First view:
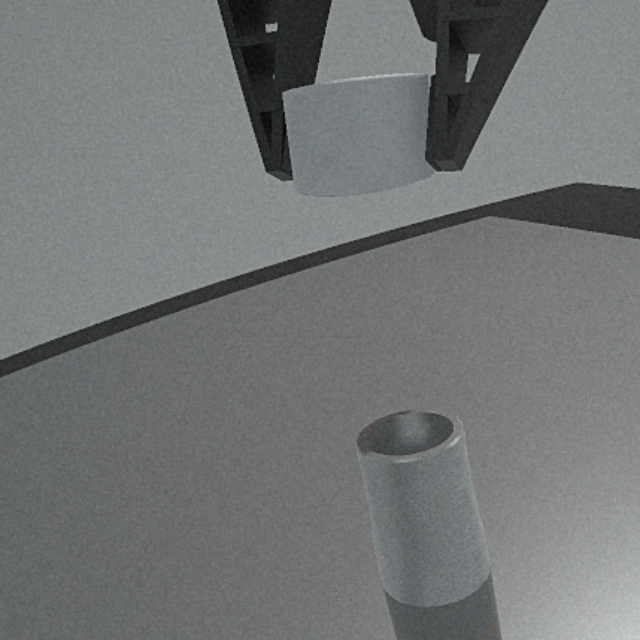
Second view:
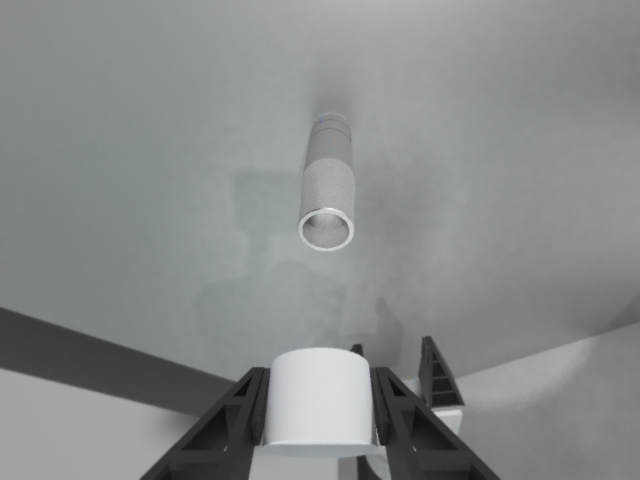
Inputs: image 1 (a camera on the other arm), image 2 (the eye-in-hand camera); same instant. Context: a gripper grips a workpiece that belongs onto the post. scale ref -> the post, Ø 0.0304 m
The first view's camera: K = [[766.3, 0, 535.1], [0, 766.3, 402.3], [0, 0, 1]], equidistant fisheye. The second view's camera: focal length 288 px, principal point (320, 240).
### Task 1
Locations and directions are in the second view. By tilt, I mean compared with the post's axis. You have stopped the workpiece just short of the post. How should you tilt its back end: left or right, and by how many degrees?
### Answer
Left, 3°
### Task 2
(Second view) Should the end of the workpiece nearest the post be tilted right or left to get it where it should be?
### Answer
right
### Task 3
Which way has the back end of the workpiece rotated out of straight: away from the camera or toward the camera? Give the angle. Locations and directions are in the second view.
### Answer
Away from the camera, 3°
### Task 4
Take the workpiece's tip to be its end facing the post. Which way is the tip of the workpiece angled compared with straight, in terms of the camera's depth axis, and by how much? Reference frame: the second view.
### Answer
Toward the camera, 3°
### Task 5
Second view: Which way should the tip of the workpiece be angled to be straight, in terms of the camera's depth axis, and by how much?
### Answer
Away from the camera, 3°
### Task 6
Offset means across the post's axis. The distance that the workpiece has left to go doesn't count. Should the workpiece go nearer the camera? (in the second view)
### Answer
Yes
